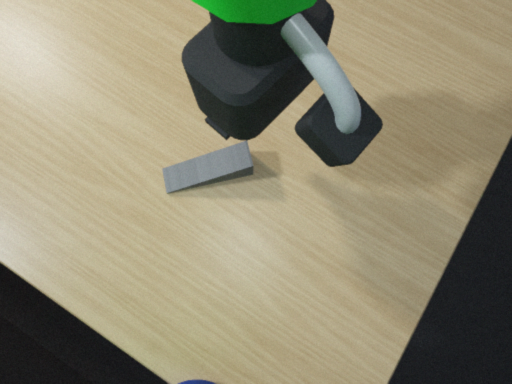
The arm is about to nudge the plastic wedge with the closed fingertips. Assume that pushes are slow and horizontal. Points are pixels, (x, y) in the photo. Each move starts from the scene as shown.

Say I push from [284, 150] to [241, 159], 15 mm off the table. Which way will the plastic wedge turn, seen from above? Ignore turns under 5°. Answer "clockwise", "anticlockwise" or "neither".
neither

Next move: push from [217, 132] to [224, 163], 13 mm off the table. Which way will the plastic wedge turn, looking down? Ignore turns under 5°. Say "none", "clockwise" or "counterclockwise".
clockwise

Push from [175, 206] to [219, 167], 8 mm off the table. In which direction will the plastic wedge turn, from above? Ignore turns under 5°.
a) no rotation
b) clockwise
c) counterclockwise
b

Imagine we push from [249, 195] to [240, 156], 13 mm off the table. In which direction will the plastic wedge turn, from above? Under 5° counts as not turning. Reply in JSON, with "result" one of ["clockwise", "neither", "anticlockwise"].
{"result": "anticlockwise"}

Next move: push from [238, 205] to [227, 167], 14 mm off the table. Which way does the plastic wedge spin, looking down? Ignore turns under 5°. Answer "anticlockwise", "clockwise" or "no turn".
anticlockwise

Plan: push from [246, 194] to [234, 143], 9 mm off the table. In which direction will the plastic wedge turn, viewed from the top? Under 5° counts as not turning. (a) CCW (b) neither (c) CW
a
